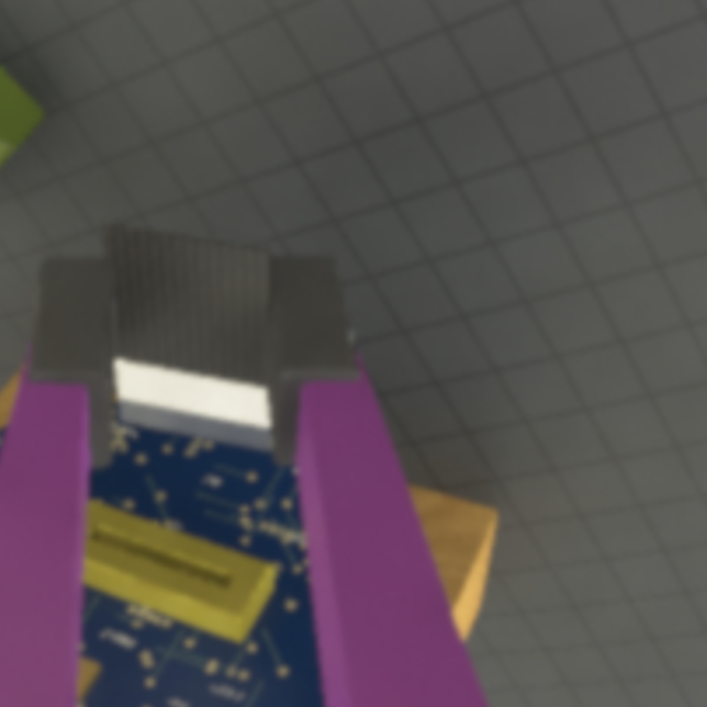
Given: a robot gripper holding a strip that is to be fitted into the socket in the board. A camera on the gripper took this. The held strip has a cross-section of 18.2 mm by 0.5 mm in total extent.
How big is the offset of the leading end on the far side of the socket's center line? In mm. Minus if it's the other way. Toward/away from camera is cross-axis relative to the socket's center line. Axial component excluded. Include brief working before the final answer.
Leading end at (195, 434), socket at (159, 555)
Gap along the axis ≈ 21.1 mm
Pushed straight in, it lands at (201, 545)
Its miss has a component of 7.7 px further from the camera
Scale that way ≈ 6.05 px/mm
Offset = 7.7 / 6.05 = 1.3 mm
Final answer: 1.3
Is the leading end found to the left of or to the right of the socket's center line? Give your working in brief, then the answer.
Leading end at (195, 434), socket at (159, 555)
Gap along the axis ≈ 21.1 mm
Pushed straight in, it lands at (201, 545)
Its miss has a component of 42.2 px to the right
Scale that way ≈ 7.88 px/mm
Offset = 42.2 / 7.88 = 5.4 mm
Final answer: Right
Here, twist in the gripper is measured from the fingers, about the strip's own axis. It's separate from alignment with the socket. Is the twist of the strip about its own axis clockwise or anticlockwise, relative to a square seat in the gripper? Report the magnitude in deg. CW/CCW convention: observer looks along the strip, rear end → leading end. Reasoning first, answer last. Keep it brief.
Across its leading end, its midline runs from (124, 419) to (268, 448)
Square in the fingers, that would run from (119, 437) to (271, 430)
So it's rolled about 19° clockwise
Final answer: Clockwise, 19°
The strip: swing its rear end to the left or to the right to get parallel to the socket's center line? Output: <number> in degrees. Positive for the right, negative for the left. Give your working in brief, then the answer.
Leading end at (195, 434)
20 mm back along its center line: (188, 307)
If it were straight, that would be at (188, 307)
The difference has a component of 0.0 px to the left
At about 9.29 px/mm, that's 0.0 / 9.29 = 0.0 mm
Its rear end leans asin(0.0 / 20) = 0° that way
Final answer: 0
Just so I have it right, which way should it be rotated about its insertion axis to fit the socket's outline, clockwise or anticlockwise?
Clockwise
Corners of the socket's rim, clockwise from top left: (96, 525), (232, 575), (226, 586), (88, 535)
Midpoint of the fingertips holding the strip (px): (188, 300)
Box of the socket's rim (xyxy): [88, 525, 232, 586]
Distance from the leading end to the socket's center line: 5.5 mm
